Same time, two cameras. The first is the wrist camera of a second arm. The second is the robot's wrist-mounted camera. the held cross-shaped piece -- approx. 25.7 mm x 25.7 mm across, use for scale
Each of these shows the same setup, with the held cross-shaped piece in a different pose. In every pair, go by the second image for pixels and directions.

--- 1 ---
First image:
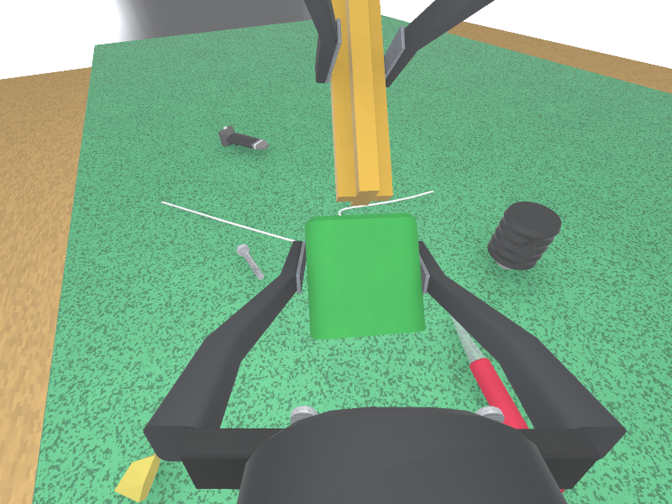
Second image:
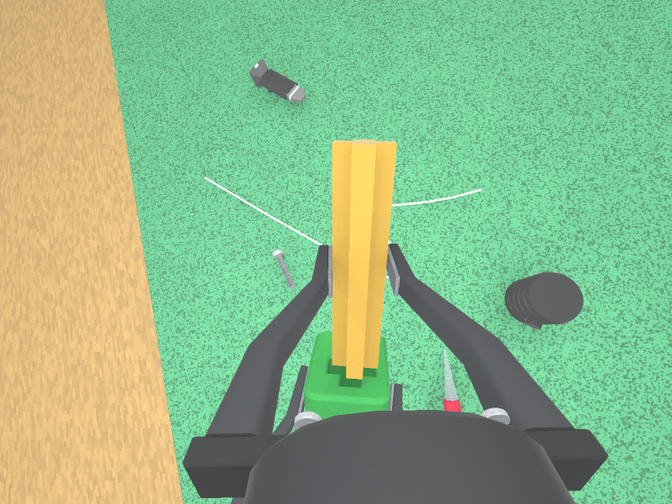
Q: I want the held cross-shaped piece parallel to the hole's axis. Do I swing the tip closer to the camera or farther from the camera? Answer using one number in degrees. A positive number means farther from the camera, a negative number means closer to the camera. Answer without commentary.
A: 0
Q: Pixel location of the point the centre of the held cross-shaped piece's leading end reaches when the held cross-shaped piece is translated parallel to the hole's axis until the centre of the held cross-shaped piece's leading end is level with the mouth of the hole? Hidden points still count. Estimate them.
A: (354, 374)

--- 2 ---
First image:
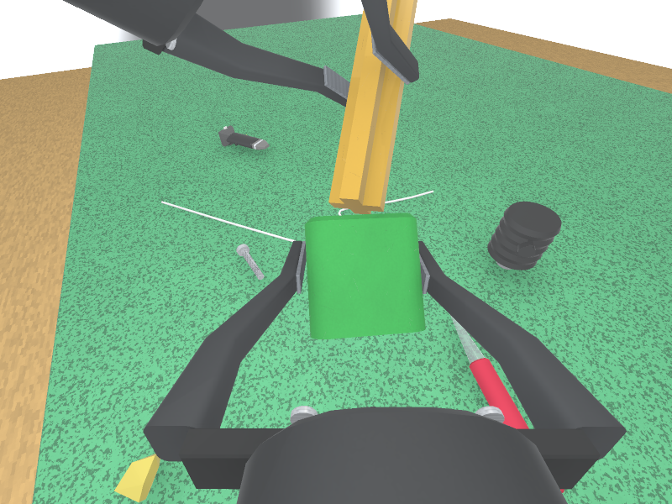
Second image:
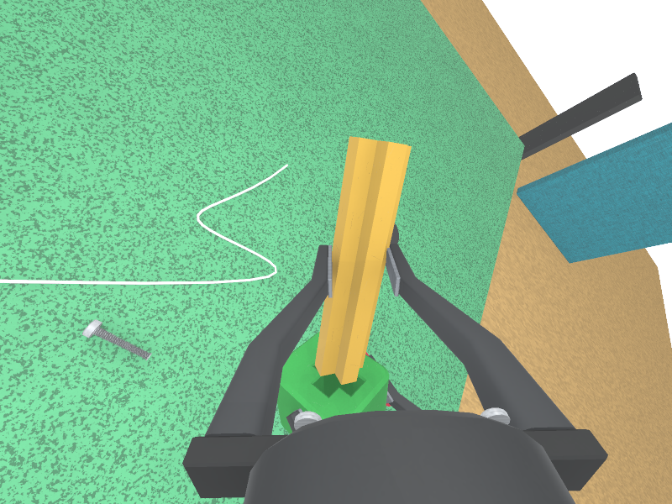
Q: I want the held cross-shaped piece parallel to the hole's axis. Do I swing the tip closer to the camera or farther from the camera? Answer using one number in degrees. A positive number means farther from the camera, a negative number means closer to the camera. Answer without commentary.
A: 10
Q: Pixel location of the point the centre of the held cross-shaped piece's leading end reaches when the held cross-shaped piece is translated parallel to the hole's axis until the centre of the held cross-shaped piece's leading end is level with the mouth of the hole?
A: (339, 375)

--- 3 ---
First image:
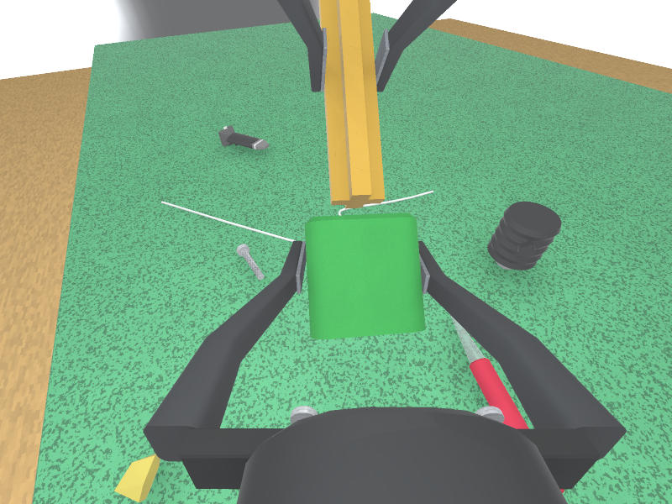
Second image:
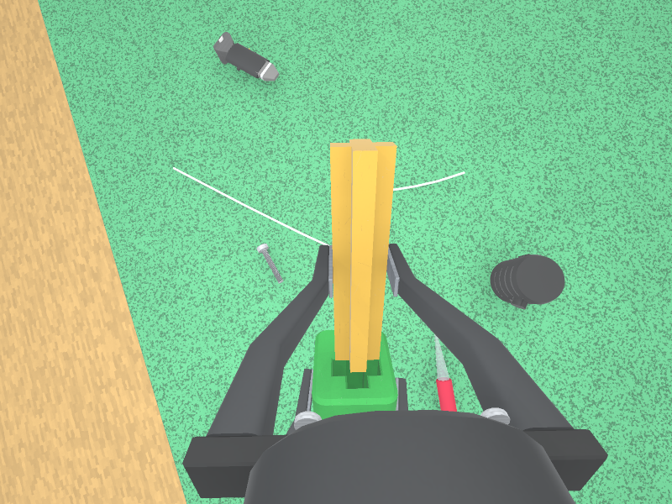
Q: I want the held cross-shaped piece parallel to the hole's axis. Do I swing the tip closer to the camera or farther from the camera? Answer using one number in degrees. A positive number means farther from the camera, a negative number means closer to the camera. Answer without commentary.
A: 0
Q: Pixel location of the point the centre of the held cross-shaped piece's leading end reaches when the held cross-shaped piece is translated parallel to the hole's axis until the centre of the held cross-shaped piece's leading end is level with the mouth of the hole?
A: (356, 366)

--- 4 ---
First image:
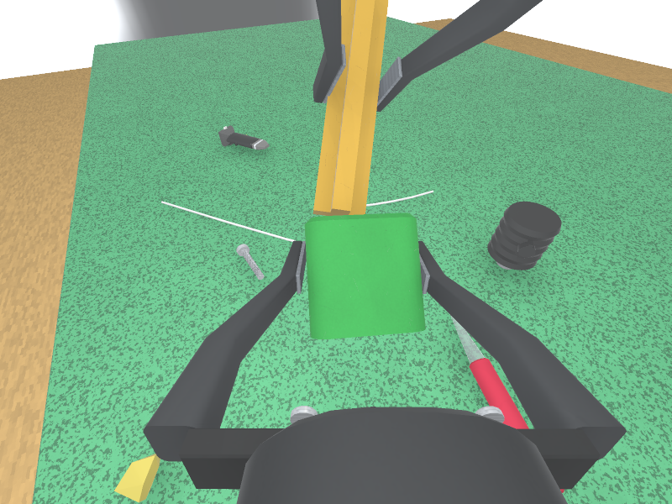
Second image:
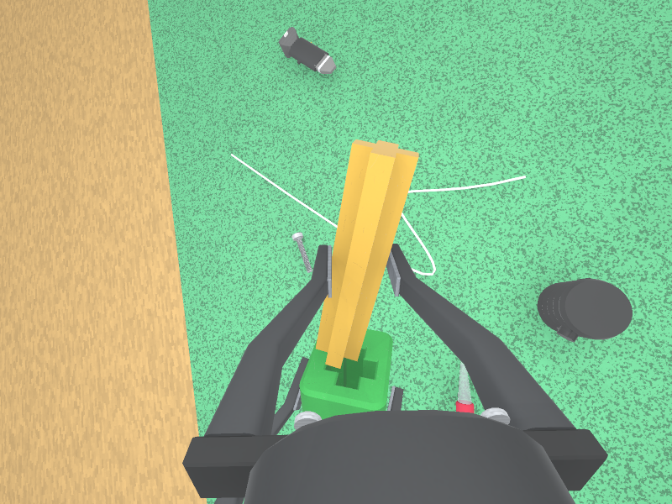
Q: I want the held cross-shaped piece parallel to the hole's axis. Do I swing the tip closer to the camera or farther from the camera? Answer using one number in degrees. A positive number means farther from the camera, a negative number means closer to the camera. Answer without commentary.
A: -2
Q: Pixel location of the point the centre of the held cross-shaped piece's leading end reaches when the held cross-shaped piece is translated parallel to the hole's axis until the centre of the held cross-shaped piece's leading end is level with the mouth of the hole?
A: (338, 355)

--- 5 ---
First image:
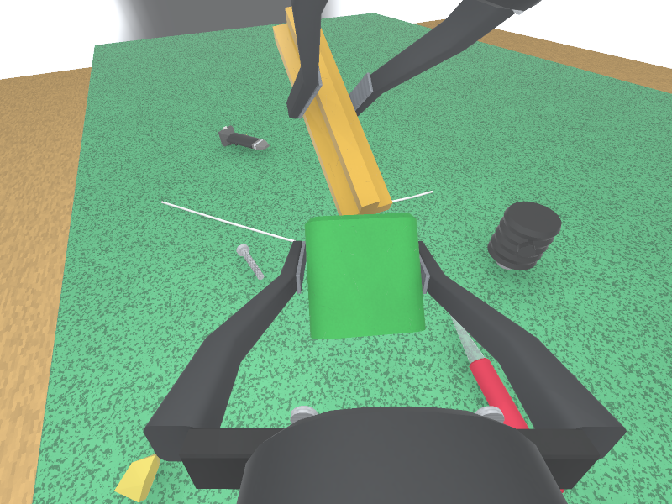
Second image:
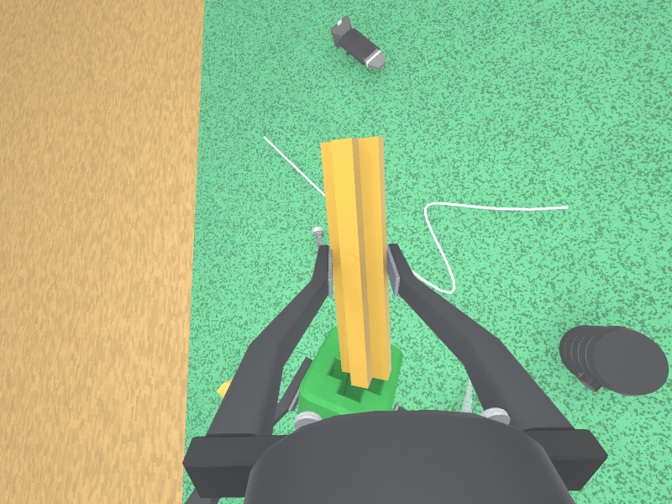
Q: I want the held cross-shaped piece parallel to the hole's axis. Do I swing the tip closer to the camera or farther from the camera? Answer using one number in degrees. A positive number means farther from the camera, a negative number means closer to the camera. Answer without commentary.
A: 10
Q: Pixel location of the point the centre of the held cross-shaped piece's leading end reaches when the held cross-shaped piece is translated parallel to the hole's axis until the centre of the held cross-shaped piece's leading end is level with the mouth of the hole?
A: (365, 376)
